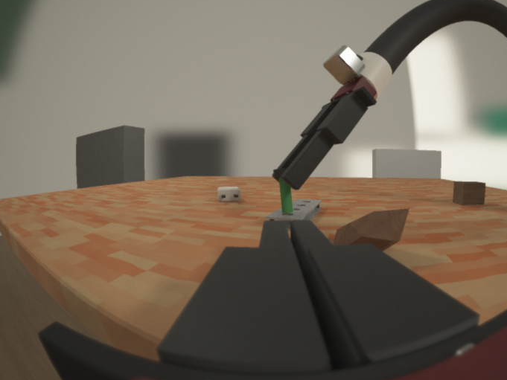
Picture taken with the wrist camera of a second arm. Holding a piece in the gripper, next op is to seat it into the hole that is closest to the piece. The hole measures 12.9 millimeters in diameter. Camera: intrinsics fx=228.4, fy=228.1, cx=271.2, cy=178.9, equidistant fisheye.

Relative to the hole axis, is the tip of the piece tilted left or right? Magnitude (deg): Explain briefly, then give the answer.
Tip at (287, 212)
30 mm back along its center line: (285, 185)
If it were straight, that would be at (287, 185)
The difference has a component of 2.4 px left
At about 0.92 px/mm, that's 2.4 / 0.92 = 2.6 mm
Its tail end leans asin(2.6 / 30) = 5° that way, so its tip points right
So: Right, 5°
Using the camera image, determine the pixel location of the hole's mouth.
(287, 214)
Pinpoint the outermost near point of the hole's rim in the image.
(287, 215)
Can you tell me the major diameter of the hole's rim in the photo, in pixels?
12 px
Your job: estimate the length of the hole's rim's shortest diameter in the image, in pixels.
3 px
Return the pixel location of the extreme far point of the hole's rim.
(287, 213)
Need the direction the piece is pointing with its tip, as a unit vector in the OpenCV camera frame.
[0.09, 1.00, 0.03]
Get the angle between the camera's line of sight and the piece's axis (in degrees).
80°
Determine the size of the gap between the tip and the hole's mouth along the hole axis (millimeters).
1.7 mm
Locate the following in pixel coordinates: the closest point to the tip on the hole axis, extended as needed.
(287, 212)
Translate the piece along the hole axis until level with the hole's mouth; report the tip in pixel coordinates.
(287, 213)
